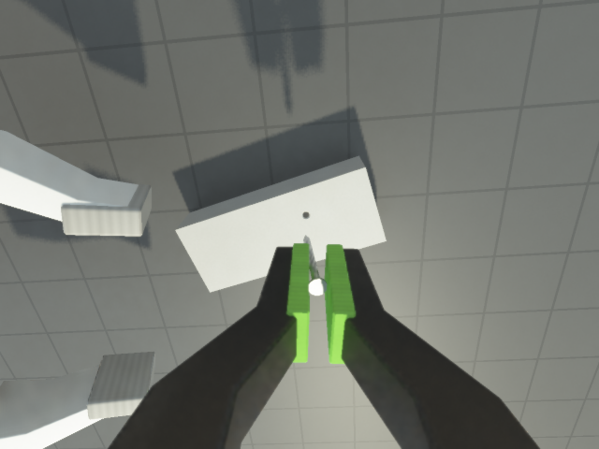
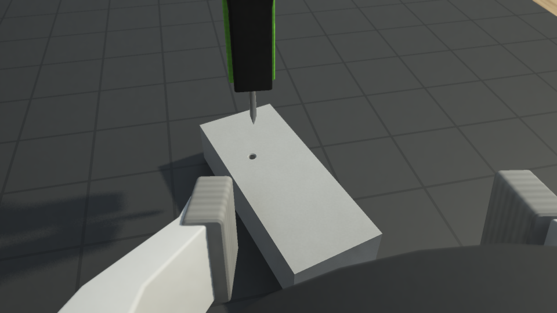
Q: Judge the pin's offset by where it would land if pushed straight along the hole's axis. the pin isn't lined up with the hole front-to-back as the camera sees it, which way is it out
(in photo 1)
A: back, away from the camera
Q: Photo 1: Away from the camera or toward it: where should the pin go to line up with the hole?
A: Toward it
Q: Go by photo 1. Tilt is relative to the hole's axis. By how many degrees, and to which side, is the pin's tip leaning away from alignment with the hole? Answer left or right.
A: 6.7 degrees, left
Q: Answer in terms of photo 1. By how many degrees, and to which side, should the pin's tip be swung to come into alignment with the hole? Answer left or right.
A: 6.7 degrees, right
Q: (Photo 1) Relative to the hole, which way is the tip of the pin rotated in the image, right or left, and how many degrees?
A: Left, 6.7 degrees
